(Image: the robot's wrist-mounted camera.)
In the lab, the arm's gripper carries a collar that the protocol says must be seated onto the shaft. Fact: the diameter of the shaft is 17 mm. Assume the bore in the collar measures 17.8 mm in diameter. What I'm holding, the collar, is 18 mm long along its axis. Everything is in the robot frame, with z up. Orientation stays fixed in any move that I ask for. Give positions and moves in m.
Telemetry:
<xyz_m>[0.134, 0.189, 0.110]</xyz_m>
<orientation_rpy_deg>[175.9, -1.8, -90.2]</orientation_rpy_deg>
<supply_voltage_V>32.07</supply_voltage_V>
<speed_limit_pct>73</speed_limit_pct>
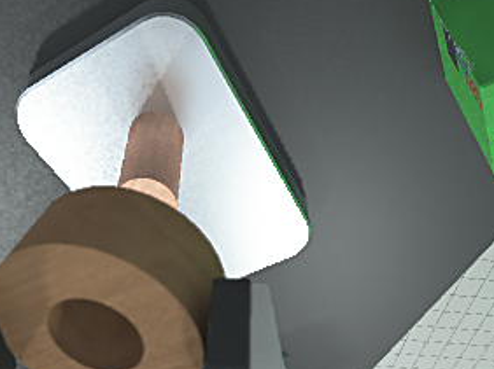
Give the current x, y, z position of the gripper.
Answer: [0.134, 0.189, 0.110]
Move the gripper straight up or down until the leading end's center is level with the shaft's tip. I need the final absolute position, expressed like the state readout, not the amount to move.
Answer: [0.134, 0.189, 0.062]
